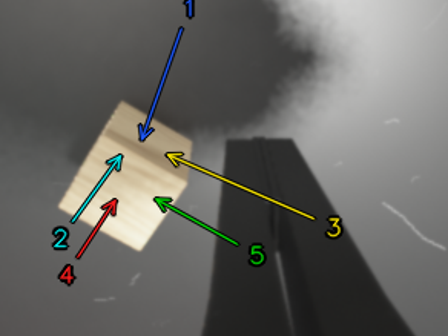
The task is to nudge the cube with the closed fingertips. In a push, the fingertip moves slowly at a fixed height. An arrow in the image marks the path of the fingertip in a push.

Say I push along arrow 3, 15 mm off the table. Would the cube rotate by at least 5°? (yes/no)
yes
